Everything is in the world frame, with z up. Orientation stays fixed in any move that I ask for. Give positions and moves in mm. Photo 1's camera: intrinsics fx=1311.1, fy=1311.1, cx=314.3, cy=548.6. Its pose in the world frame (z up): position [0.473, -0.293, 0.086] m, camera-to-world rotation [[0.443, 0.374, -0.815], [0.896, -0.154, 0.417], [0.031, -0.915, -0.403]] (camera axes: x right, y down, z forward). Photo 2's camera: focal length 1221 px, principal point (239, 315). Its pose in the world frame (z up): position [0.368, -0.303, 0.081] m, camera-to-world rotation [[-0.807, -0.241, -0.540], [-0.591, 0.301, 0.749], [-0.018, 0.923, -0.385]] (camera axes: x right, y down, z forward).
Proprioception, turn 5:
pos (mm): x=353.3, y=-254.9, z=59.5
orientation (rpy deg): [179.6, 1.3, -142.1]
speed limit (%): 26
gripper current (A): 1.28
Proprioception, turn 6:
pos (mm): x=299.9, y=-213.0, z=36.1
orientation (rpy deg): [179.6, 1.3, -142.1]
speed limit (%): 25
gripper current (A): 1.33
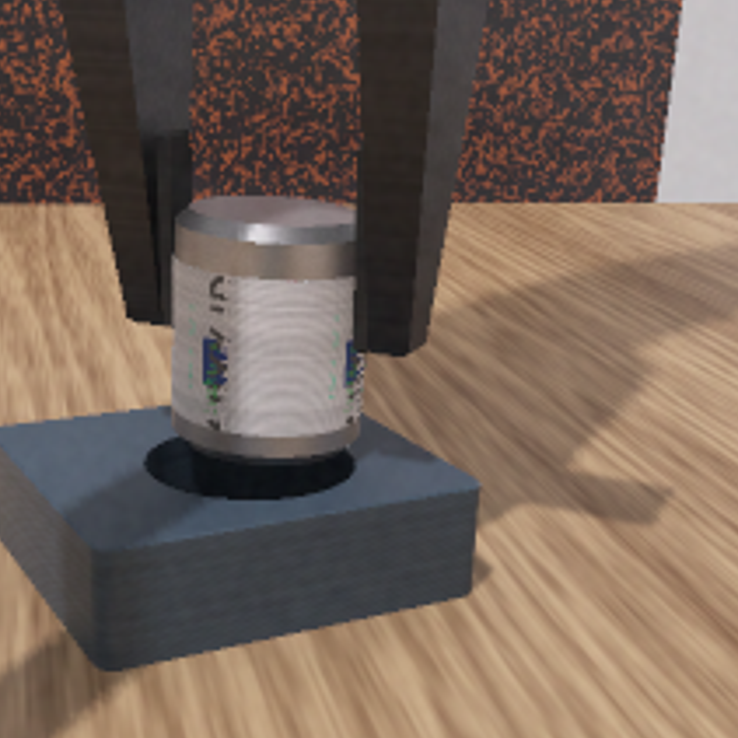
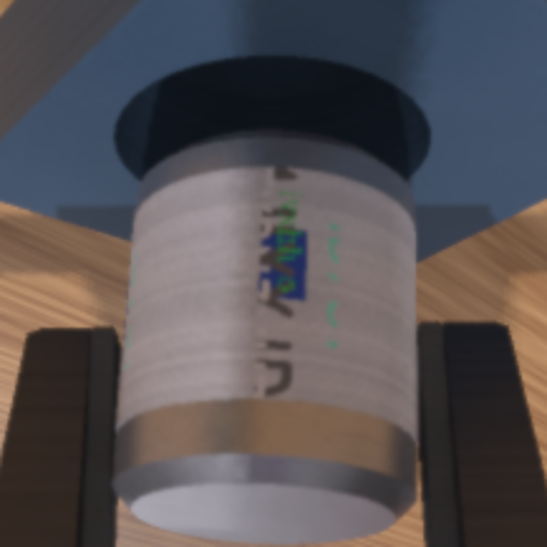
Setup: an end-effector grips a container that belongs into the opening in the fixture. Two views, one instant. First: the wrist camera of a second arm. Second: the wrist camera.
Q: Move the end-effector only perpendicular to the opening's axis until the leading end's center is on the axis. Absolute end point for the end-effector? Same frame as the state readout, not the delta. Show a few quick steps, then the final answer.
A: Now at x=299.9, y=-213.0, z=36.1
Move by x=3.7, y=-4.1, z=0.0
x: 299.9 + 3.7 = 303.6
y: -213.0 - 4.1 = -217.1
z: 36.1 + 0.0 = 36.1
Final answer: x=303.6, y=-217.1, z=36.1

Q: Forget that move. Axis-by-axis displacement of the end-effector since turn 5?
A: x=-53.4, y=41.9, z=-23.4

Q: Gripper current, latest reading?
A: 1.33 A

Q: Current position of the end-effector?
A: x=299.9, y=-213.0, z=36.1

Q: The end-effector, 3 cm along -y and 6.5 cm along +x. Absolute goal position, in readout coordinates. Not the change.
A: x=364.9, y=-243.0, z=36.1
